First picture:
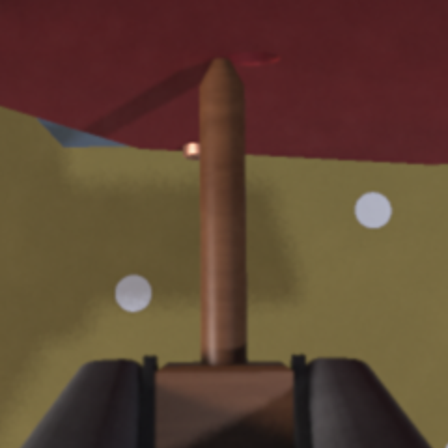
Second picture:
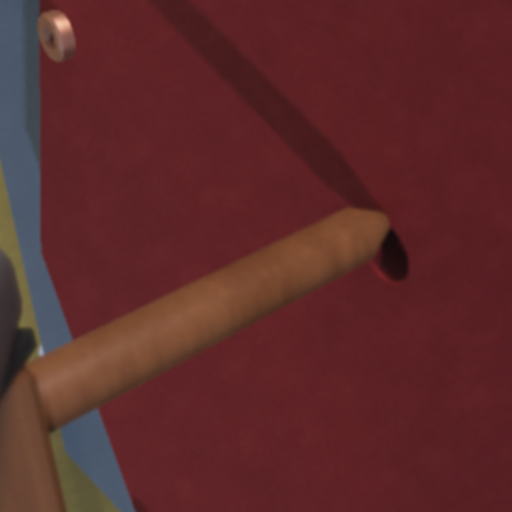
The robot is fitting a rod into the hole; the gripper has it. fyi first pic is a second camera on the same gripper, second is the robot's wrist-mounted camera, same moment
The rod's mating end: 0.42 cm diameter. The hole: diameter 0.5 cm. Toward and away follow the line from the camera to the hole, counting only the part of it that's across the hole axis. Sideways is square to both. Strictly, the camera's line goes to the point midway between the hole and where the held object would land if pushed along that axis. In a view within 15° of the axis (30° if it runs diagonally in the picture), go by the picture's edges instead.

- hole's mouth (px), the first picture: [251, 58]
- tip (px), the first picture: [222, 60]
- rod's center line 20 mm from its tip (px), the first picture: [223, 274]
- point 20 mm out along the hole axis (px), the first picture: [254, 272]
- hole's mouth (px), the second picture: [385, 252]
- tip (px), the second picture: [382, 221]
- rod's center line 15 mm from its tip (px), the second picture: [210, 309]
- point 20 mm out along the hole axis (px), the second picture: [149, 380]
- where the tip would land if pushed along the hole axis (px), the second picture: [384, 220]
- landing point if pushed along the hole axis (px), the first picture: [222, 58]
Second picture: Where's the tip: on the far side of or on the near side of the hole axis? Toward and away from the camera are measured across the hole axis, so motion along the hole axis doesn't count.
near side
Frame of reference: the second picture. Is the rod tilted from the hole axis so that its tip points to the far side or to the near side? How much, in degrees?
0°
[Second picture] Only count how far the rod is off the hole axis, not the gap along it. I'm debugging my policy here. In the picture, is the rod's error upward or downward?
Upward
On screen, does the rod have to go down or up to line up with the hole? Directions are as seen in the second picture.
Down
